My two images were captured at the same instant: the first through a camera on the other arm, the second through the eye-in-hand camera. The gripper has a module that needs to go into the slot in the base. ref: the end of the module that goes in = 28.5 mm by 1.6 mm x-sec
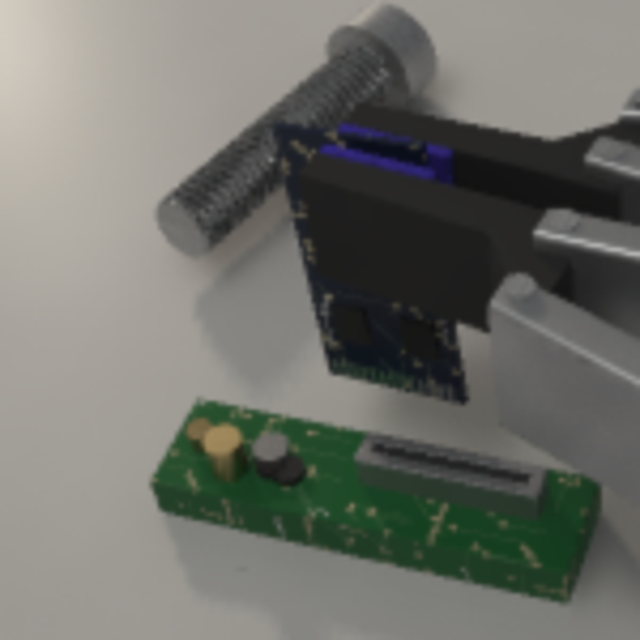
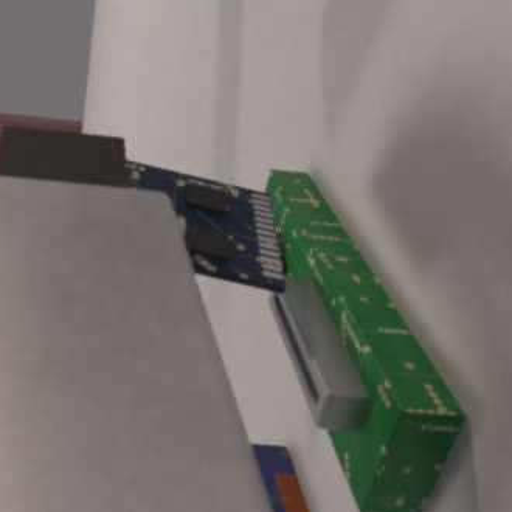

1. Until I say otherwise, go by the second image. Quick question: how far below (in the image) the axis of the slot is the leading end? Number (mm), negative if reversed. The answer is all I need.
-18

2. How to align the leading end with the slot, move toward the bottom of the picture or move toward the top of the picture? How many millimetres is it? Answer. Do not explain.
Down, 18 mm

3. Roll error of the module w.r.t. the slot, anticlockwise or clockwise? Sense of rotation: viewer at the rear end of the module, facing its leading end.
Clockwise

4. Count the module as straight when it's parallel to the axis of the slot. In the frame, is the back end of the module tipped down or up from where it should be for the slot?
up

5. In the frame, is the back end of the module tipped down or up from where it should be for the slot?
up

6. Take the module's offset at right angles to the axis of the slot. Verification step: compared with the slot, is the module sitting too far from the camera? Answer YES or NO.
YES

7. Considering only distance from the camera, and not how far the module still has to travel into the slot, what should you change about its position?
Move it closer to the camera
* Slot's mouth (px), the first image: [450, 462]
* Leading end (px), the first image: [397, 387]
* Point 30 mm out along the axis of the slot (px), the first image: [434, 342]
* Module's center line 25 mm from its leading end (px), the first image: [375, 276]
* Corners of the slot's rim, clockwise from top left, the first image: [375, 442], [531, 473], [527, 483], [371, 451]
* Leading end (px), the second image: [276, 239]
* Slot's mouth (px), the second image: [293, 342]
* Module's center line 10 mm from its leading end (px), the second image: [224, 227]
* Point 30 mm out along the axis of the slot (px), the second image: [126, 328]
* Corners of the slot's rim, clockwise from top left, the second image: [275, 290], [319, 396], [315, 406], [272, 299]
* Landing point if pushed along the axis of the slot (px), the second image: [289, 241]
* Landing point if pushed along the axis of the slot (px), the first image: [399, 396]
